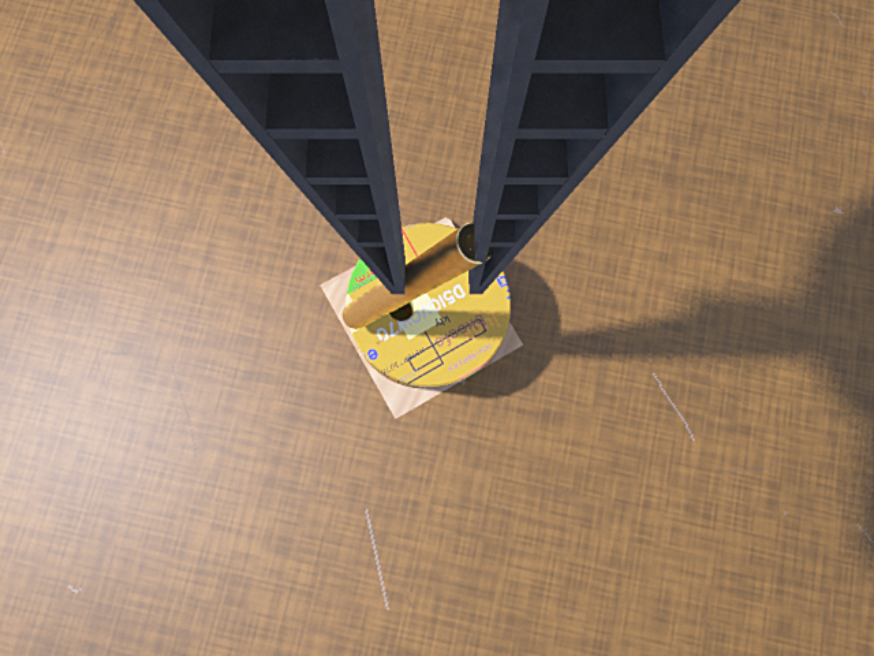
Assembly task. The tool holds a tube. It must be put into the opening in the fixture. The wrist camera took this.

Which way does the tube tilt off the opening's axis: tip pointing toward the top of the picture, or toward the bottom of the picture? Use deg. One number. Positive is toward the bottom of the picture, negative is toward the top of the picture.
+3
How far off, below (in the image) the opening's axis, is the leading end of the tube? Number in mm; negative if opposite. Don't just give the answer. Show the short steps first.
Tip at (355, 315), opening at (401, 307)
Gap along the axis ≈ 6.2 mm
Pushed straight in, it lands at (356, 318)
Its miss has a component of 12.0 px toward the bottom of the picture
Scale that way ≈ 3.65 px/mm
Offset = 12.0 / 3.65 = 3.3 mm
Answer: +3.3
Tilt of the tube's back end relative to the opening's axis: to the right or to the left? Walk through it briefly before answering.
Tip at (355, 315)
50 mm back along its center line: (435, 267)
If it were straight, that would be at (341, 278)
The difference has a component of 93.6 px to the right
At about 5.41 px/mm, that's 93.6 / 5.41 = 17.3 mm
Its back end leans asin(17.3 / 50) = 20° that way, so its tip points to the left
Answer: right
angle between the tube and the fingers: 25°
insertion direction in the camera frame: [-0.08, 0.12, 0.99]
